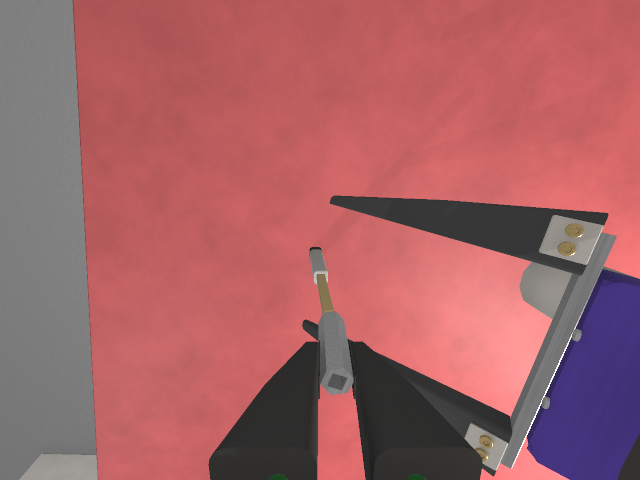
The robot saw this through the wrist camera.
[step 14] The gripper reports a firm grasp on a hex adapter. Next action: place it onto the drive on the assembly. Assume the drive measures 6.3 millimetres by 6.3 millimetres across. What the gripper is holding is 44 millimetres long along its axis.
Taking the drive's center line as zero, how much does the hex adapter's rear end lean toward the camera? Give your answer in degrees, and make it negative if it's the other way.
-0.9
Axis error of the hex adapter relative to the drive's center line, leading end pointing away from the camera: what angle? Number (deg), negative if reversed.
-0.9
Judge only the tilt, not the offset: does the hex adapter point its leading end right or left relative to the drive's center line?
right
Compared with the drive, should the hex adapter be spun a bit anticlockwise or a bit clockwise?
anticlockwise
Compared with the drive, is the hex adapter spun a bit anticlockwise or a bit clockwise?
clockwise
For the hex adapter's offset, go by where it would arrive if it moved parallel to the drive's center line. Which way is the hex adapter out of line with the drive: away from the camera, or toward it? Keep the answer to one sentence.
It is out of line toward the camera.
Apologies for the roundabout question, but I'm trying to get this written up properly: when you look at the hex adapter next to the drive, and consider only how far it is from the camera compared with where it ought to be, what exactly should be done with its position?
Move it farther from the camera
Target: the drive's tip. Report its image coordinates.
(328, 315)
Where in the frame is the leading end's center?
(330, 321)
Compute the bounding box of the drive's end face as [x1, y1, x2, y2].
[323, 310, 334, 320]
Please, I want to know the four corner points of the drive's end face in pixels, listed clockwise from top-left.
(323, 310), (334, 310), (333, 319), (323, 320)
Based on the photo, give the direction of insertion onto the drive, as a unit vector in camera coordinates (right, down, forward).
[-0.08, -0.25, 0.97]
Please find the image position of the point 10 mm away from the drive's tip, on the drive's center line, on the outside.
(330, 324)
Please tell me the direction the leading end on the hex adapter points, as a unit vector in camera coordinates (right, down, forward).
[-0.03, -0.27, 0.96]
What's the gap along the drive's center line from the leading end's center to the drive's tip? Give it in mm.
11.5 mm
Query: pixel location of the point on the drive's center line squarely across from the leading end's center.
(330, 325)
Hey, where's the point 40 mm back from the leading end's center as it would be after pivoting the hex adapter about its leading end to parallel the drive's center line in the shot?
(341, 371)
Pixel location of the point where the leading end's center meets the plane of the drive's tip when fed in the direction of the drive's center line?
(328, 310)
